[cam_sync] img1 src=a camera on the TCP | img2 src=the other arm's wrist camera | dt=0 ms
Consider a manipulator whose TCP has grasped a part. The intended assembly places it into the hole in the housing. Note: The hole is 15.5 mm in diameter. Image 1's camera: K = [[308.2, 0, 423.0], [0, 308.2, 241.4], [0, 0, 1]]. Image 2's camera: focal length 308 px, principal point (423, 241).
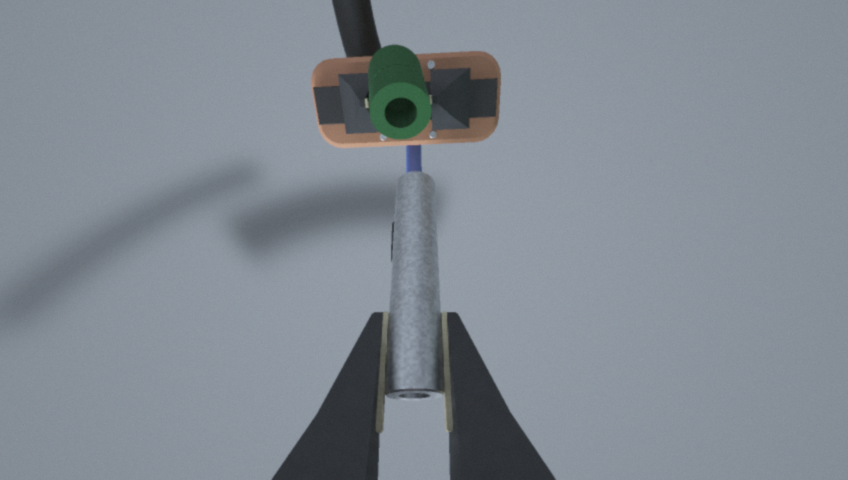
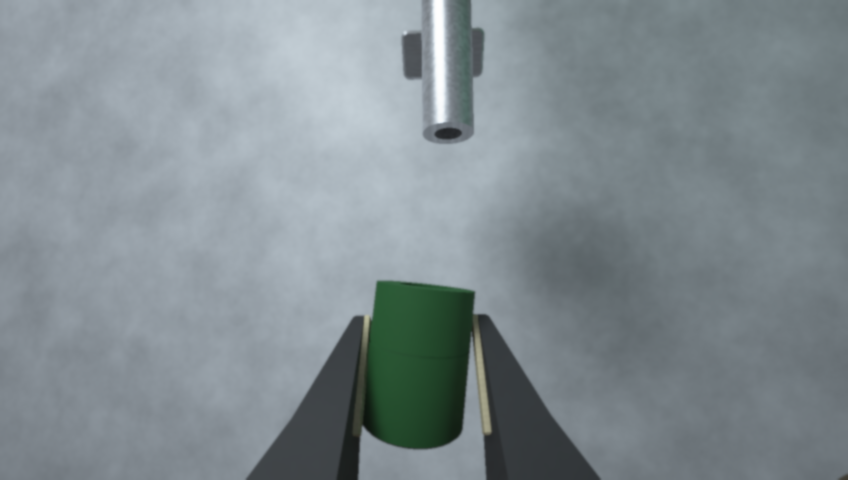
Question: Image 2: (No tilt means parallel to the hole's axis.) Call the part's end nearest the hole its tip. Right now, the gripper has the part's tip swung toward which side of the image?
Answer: Right
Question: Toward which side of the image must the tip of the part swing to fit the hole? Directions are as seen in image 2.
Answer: Left
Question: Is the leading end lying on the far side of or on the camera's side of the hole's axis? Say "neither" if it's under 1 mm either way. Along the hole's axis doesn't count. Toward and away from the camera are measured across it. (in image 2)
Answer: Camera's side
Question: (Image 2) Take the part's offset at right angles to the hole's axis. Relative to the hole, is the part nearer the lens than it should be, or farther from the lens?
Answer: Nearer
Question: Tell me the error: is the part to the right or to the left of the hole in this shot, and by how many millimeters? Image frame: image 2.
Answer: To the right, 1.9 millimeters
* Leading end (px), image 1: (415, 186)
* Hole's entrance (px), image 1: (400, 113)
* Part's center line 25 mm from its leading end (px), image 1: (415, 237)
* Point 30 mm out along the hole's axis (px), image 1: (406, 154)
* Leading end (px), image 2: (448, 133)
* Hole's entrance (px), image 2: (425, 285)
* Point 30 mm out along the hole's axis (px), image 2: (436, 186)
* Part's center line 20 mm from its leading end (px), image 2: (447, 69)
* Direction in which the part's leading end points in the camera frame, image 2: [0.01, 1.00, -0.09]
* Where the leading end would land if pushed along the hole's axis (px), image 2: (432, 287)
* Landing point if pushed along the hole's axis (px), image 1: (405, 119)
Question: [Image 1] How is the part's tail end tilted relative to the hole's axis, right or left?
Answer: Left
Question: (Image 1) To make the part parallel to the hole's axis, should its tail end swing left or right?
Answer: Right
